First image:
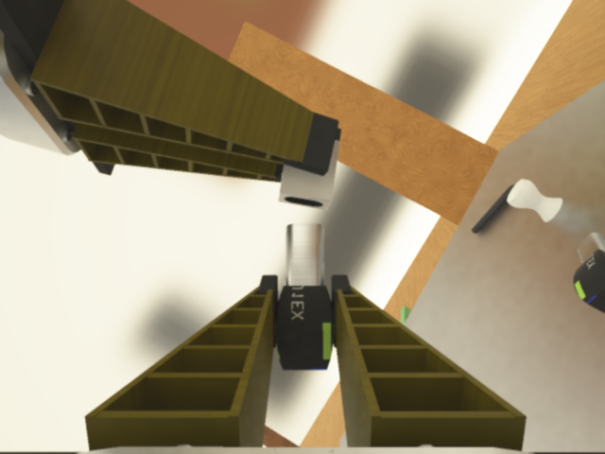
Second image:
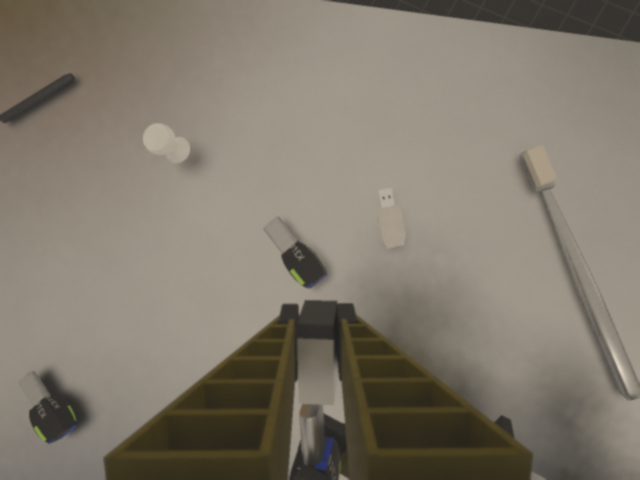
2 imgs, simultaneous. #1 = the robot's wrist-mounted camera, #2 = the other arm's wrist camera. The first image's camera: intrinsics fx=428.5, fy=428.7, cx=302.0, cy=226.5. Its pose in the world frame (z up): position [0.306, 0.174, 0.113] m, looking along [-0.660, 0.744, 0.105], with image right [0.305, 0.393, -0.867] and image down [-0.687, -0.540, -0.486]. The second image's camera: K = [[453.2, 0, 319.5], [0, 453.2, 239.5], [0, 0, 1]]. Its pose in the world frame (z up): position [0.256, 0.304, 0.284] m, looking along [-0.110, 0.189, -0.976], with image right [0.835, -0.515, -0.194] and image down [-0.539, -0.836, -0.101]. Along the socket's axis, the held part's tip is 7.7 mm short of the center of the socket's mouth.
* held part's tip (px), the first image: (304, 225)
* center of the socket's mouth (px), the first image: (303, 201)
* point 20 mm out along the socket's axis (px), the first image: (295, 257)
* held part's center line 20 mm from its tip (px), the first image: (304, 282)
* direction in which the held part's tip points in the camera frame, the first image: [0.00, -0.97, 0.25]
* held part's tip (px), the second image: (310, 404)
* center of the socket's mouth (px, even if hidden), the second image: (319, 388)
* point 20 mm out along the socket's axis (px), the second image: (320, 439)
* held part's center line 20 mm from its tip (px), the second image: (313, 447)
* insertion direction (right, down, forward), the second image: [-0.01, -0.96, -0.27]
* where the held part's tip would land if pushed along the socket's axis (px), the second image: (310, 384)
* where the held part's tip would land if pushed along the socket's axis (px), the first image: (307, 205)
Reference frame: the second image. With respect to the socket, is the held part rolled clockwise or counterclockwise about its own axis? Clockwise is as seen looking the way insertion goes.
counterclockwise
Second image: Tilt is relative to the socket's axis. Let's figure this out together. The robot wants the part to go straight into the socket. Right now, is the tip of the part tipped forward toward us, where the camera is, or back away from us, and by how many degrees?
Forward toward us, 8 degrees.
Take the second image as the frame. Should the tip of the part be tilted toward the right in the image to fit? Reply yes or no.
yes
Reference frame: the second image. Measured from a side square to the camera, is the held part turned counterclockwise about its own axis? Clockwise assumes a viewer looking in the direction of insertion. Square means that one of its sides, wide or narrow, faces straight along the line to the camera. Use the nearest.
yes
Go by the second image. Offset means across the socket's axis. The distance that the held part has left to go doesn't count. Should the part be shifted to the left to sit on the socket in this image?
No
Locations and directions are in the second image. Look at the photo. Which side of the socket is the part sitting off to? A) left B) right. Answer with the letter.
A
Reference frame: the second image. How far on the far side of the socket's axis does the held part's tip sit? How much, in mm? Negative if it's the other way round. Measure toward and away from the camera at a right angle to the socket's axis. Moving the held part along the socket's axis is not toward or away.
+2.3
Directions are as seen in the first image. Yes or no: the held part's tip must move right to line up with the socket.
no
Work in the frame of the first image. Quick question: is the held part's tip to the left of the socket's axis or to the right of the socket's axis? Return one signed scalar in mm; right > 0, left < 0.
+1.6
